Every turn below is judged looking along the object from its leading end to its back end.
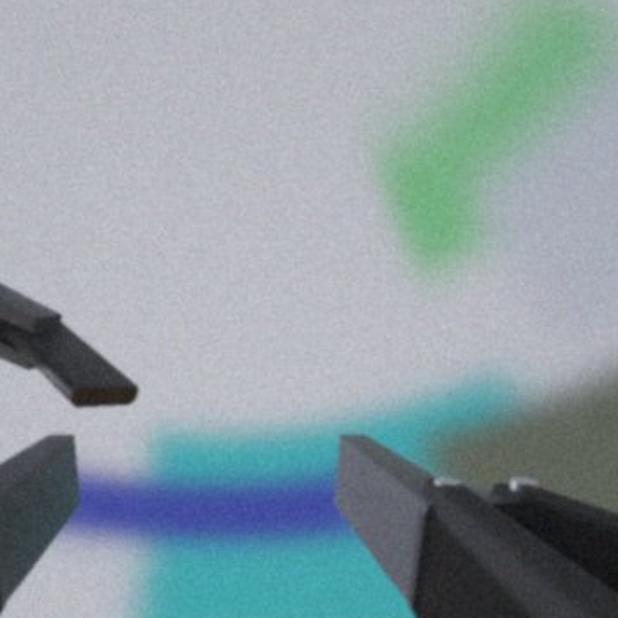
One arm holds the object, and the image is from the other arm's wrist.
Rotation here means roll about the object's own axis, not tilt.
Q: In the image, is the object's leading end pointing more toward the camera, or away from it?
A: Toward
